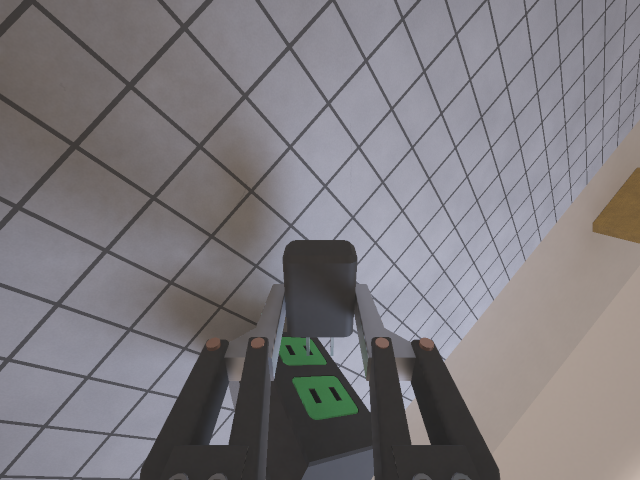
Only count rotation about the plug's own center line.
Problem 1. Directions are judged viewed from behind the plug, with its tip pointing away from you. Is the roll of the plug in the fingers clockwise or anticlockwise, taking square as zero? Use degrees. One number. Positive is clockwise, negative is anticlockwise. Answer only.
0

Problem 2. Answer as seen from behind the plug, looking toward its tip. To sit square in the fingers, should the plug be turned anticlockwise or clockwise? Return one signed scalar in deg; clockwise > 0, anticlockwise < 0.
0

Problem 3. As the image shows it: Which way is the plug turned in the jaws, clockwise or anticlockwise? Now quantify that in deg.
0°
